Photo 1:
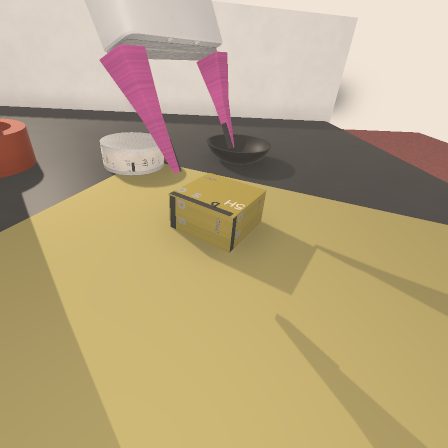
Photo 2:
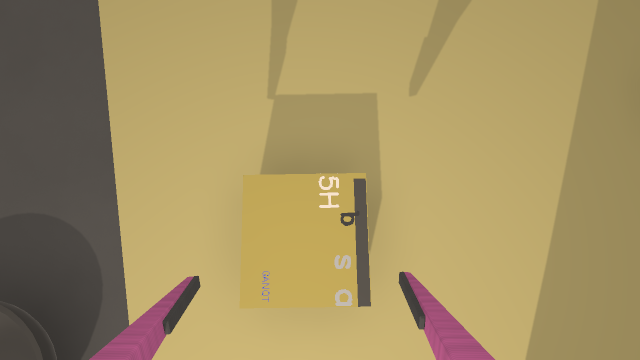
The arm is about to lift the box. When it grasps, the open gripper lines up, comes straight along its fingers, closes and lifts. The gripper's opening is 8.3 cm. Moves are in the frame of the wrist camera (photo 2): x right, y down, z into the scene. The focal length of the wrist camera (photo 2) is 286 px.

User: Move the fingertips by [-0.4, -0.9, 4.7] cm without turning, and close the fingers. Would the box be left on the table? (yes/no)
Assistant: no

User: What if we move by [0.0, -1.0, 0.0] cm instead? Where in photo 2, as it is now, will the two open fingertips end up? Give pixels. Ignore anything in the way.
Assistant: [200, 256] and [398, 252]

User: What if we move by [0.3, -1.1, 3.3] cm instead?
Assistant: [232, 237] and [387, 234]

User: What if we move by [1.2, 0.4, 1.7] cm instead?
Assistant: [240, 276] and [414, 273]

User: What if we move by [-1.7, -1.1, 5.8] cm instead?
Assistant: [212, 229] and [345, 227]
